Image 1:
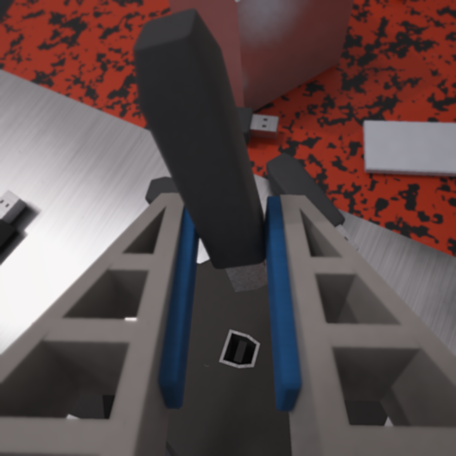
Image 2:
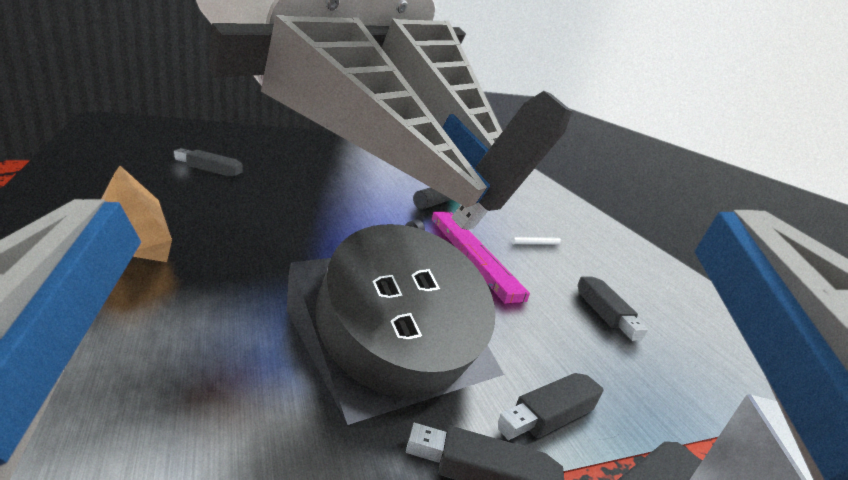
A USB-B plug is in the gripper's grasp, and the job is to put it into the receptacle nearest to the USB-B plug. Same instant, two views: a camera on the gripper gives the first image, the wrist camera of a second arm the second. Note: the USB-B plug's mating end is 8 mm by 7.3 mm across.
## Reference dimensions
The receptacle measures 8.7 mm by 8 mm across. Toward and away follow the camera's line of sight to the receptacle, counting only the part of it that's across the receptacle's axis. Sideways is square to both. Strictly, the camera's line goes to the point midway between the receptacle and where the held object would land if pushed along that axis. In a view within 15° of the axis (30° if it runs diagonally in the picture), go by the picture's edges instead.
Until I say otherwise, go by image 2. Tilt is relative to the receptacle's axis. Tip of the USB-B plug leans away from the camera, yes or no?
No

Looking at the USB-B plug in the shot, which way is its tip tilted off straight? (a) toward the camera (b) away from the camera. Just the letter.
a

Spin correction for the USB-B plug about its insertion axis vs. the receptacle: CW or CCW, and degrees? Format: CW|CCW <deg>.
CW 16

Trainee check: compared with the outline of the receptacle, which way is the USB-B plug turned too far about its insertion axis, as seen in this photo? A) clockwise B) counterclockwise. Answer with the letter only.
B

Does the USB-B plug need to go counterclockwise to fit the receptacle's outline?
No

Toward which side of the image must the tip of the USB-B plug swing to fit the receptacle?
Right

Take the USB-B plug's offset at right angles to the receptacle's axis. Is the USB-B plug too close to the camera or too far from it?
Too close
